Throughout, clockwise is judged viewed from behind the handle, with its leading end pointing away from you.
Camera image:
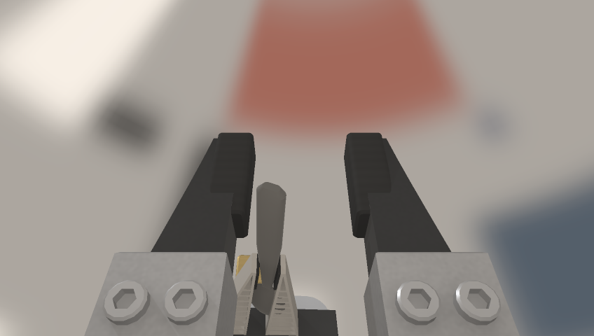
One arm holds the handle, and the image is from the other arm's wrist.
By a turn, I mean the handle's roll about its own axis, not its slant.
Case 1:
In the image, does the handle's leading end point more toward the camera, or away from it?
toward
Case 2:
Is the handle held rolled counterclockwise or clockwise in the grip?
counterclockwise
